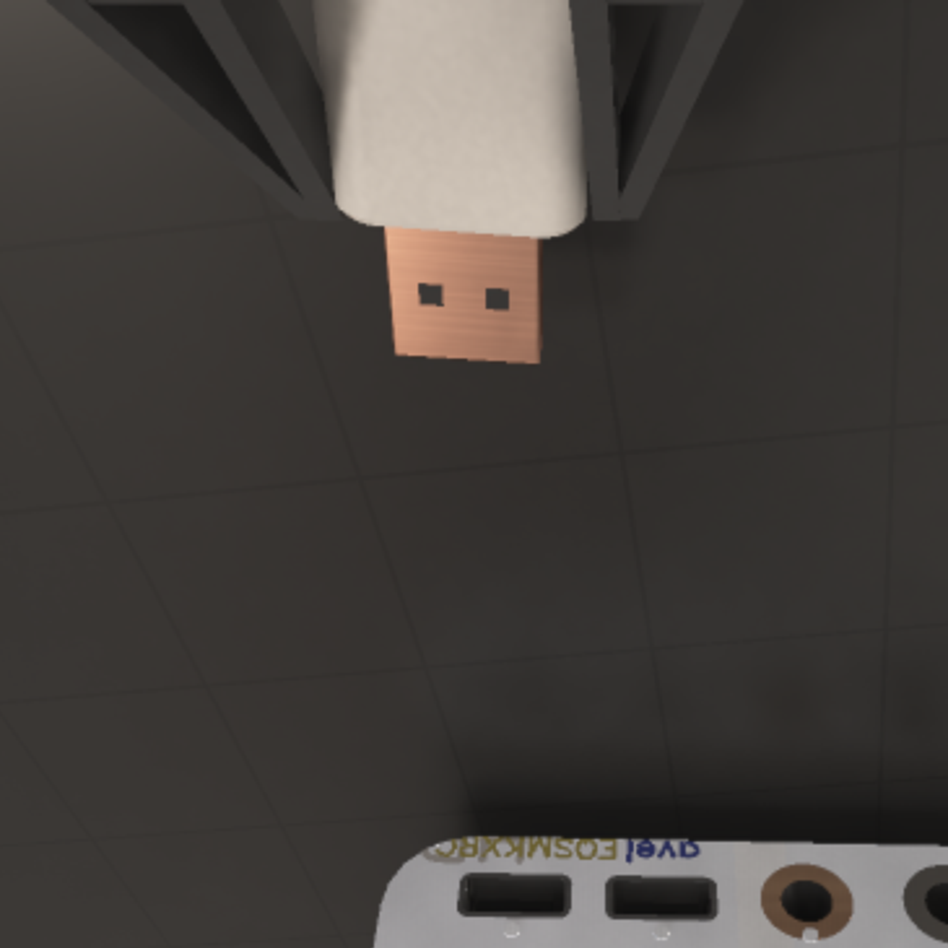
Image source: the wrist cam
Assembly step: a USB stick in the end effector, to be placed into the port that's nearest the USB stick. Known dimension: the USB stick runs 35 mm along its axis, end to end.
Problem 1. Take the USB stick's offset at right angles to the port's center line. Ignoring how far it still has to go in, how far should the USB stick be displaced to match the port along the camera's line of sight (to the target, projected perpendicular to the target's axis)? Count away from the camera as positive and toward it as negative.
-3 mm
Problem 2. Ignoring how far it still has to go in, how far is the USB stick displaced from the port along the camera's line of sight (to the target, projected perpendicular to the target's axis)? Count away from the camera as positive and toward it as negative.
+3 mm
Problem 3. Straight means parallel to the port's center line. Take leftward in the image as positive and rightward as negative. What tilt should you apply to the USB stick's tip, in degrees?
-2°
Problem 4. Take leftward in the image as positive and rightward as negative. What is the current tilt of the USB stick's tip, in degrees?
2°
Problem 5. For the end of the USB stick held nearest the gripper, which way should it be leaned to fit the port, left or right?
left
